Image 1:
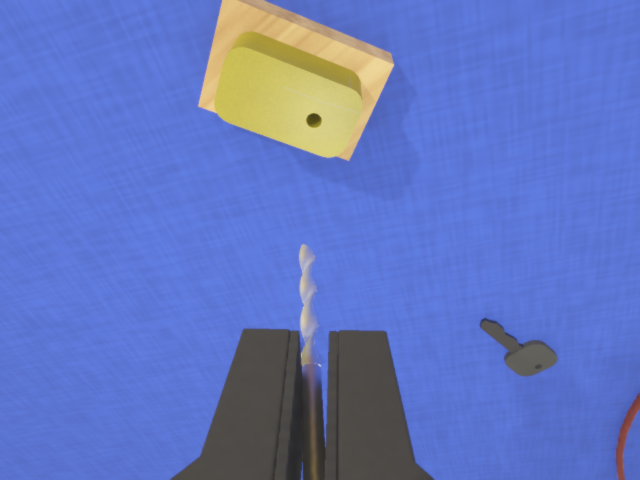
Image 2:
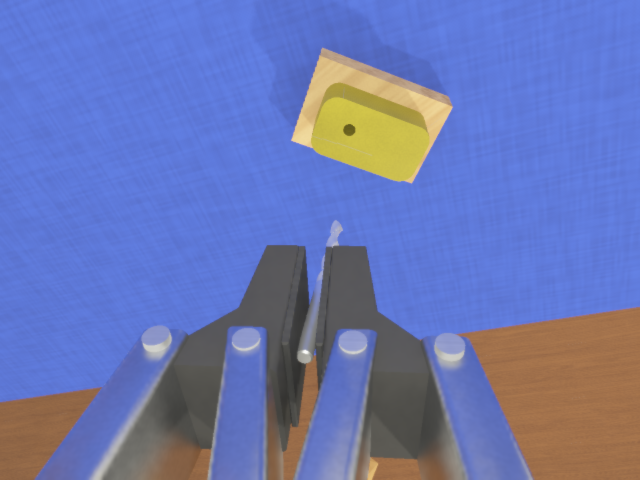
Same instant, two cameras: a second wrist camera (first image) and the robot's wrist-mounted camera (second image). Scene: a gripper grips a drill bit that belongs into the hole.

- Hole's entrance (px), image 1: (313, 120)
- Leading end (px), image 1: (306, 249)
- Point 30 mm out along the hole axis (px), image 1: (308, 165)
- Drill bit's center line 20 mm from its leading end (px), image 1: (309, 324)
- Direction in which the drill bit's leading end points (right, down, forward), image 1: [-0.04, -0.68, 0.73]
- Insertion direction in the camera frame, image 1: [0.04, -0.62, 0.79]
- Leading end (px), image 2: (337, 224)
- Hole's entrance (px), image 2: (349, 130)
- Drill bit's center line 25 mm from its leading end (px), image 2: (325, 275)
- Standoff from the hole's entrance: 67.0 mm
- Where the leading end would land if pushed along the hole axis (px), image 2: (345, 131)
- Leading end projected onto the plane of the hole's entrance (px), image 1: (318, 119)

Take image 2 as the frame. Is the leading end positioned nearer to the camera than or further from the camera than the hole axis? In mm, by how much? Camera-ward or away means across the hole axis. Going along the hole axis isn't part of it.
0.5 mm further

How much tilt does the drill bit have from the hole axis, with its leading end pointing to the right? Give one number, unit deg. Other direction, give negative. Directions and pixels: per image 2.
4.8

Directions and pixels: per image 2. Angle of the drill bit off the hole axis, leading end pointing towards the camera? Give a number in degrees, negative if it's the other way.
-4.3

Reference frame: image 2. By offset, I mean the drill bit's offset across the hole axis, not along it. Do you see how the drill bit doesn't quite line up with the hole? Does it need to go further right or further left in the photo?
It needs to go further right.

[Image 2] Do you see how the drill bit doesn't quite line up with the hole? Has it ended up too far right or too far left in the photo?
It's ended up too far left.

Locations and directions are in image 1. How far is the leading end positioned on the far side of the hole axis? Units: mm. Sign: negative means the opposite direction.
-0.5
